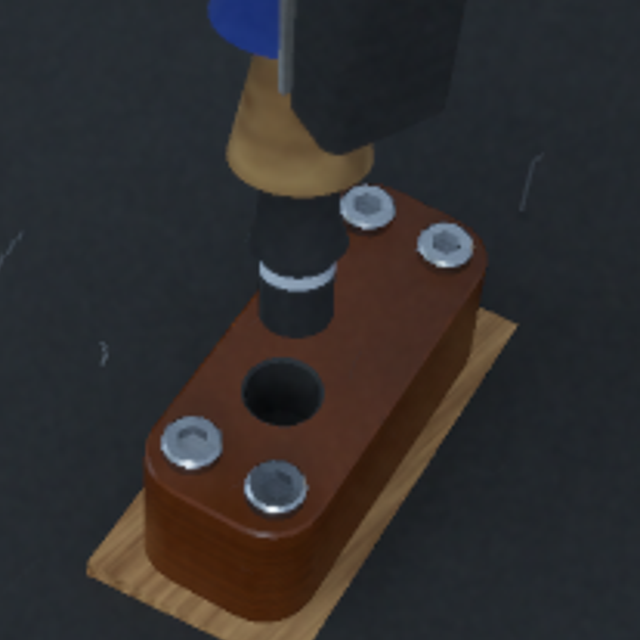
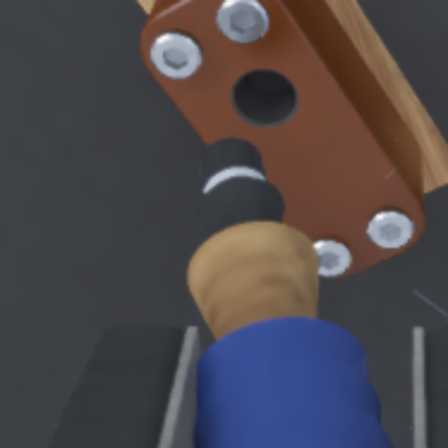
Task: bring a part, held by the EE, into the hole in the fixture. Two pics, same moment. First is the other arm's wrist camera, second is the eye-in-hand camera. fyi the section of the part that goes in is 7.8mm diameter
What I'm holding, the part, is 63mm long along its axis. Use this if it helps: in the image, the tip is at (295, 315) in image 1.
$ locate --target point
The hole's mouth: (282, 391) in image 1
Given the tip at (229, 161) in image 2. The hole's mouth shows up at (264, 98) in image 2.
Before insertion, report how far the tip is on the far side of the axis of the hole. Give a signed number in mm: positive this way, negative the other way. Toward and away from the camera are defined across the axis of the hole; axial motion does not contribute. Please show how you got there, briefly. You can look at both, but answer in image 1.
Image 1: tip at (295, 315), hole at (282, 391)
Image 2: tip at (229, 161), hole at (264, 98)
Let g be the gap along the axis, d the offset away from image 1's camera, and s the offset to the right in image 1
s ≈ 0.7 mm
In image 1 it looks 7.8 mm out along the axis: 0.58 g + 0.82 d = 7.8
In image 2 it looks -2.8 mm across the axis (right is positive): 0.93 d - 0.36 s = -2.8
Solving: g = 17.3 mm, d = -2.7 mm
=> -2.7
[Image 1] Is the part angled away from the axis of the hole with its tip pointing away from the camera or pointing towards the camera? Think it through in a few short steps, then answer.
Tip at (295, 315)
20 mm back along its center line: (300, 155)
If it were straight, that would be at (307, 191)
The difference has a component of 39.7 px away from the camera
At about 7.82 px/mm, that's 39.7 / 7.82 = 5.1 mm
Its back end leans asin(5.1 / 20) = 15° that way, so its tip points towards the camera
=> towards
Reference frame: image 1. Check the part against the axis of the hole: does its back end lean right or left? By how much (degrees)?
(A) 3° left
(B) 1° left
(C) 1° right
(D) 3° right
A
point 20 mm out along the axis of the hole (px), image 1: (292, 278)
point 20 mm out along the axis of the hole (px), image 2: (249, 180)
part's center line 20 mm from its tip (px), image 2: (254, 270)
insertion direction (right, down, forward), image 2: [0.00, -0.60, 0.80]
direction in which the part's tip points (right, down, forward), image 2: [-0.23, -0.66, 0.71]
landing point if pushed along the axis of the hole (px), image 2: (244, 92)
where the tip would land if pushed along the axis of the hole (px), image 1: (287, 412)
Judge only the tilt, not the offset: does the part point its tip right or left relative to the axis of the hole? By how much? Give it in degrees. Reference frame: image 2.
15° left
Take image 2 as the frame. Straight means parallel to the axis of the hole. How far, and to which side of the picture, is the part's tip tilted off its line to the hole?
15° to the left
